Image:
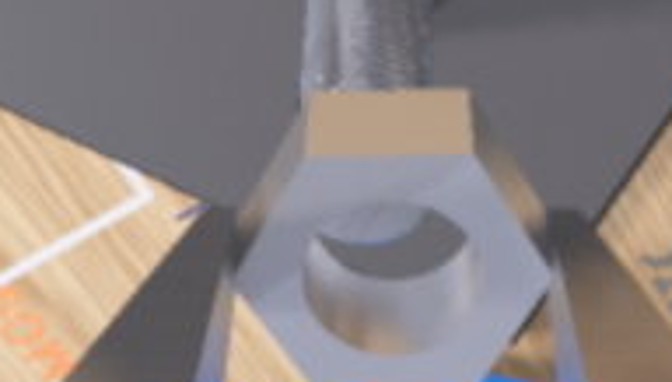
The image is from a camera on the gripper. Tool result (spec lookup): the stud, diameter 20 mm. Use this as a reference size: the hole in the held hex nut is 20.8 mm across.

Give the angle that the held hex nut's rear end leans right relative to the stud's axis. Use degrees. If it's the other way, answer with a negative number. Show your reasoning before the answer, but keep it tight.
Leading end at [393, 208]
10 mm back along its center line: [392, 249]
If it were straight, that would be at [393, 249]
The difference has a component of 0.3 px left
At about 8.48 px/mm, that's 0.3 / 8.48 = 0.0 mm
Its rear end leans asin(0.0 / 10) = 0° that way
Final answer: 0

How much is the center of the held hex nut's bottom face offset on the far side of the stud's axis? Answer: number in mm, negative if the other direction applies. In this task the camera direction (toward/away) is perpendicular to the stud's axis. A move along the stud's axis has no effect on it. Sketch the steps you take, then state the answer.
Leading end at [393, 208], stud at [364, 182]
Gap along the axis ≈ 11.9 mm
Pushed straight on, it lands at [392, 163]
Its miss has a component of 19.0 px toward the camera
Scale that way ≈ 6.86 px/mm
Offset = 19.0 / 6.86 = 2.8 mm
Final answer: -2.8
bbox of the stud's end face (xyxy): [295, 119, 433, 242]
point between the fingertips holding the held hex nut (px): [392, 226]
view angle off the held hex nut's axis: 29 deg
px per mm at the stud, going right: 7.7
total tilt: 0 deg
